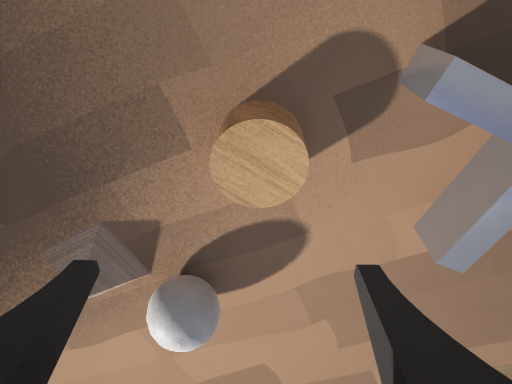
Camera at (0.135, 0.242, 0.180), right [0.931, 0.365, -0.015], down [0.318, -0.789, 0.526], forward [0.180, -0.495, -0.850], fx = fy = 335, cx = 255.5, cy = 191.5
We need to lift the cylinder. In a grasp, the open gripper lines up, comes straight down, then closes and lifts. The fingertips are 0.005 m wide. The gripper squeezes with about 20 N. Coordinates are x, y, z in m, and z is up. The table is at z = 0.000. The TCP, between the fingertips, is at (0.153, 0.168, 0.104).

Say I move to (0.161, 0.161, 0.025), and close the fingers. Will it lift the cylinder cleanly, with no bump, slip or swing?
Yes.

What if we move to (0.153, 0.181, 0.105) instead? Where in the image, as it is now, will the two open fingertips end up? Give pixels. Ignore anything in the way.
(103, 237) and (377, 241)

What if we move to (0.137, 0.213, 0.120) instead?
(13, 144) and (422, 149)
